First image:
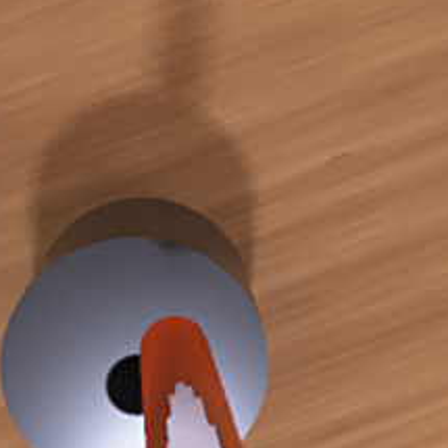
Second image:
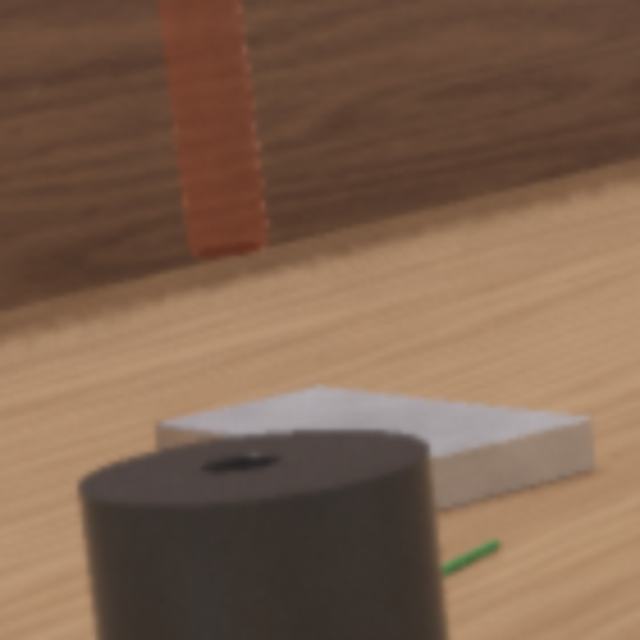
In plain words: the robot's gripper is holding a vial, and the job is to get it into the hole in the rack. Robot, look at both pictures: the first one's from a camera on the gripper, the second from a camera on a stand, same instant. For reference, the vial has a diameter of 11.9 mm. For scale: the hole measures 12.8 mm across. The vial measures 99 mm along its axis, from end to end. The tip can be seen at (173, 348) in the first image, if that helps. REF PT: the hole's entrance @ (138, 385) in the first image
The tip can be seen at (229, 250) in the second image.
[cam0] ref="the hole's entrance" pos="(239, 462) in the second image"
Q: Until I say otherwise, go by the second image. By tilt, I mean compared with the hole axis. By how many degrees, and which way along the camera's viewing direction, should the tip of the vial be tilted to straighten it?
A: 4° toward the camera
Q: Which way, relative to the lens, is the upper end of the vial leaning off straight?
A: Toward the lens
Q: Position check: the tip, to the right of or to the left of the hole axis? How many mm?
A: 2.0 mm right
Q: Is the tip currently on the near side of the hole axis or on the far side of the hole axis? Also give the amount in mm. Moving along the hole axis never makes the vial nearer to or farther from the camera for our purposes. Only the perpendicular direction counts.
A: 19.5 mm to the near side
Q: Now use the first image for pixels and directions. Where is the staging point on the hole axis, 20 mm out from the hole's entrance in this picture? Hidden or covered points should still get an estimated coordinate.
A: (134, 417)
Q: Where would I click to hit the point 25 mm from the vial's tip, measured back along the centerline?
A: (180, 383)
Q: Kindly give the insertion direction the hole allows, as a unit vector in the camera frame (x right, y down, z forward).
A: [-0.13, -0.18, 0.97]
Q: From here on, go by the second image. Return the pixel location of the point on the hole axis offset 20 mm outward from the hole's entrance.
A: (226, 338)
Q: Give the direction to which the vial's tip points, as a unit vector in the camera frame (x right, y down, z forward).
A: [0.11, 0.98, 0.19]
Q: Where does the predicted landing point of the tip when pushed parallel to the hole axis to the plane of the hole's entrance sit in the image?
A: (255, 484)
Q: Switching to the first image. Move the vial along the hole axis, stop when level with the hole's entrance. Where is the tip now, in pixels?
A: (174, 300)
